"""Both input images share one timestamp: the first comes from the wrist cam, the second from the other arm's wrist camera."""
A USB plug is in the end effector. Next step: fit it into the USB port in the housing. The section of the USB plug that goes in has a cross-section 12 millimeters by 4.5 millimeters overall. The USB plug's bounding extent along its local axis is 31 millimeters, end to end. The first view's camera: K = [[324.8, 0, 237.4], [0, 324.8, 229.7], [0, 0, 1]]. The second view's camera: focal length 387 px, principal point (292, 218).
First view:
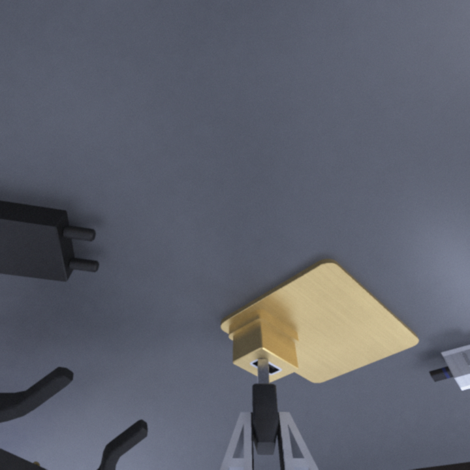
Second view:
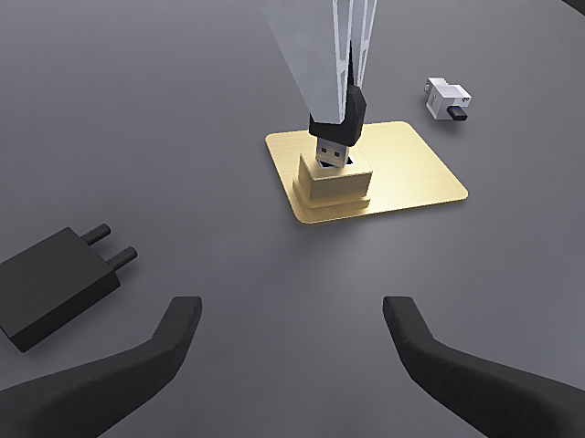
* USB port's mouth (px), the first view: (266, 366)
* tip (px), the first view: (262, 366)
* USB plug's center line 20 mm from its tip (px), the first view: (264, 415)
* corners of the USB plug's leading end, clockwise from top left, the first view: (257, 358), (268, 358), (267, 373), (257, 373)
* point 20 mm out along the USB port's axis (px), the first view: (269, 415)
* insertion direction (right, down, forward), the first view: [0.00, -0.63, 0.77]
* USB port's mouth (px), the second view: (336, 161)
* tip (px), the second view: (331, 161)
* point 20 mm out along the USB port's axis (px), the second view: (344, 116)
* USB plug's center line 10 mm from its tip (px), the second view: (333, 139)
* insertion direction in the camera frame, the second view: [-0.07, 0.70, 0.71]
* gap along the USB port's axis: 0.5 mm
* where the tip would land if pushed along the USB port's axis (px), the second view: (331, 162)
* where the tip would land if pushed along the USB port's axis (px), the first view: (262, 364)

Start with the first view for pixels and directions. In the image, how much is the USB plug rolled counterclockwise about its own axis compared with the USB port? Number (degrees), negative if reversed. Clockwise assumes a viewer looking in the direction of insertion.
-42.7

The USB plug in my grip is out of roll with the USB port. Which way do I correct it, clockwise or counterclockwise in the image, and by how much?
Counterclockwise, by 42.7°.

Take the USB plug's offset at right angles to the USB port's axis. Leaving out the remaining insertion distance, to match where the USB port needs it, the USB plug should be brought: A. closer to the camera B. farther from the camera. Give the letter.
B

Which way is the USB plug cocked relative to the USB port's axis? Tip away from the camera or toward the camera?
away

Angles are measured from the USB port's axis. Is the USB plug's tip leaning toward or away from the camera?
It's leaning away from the camera.
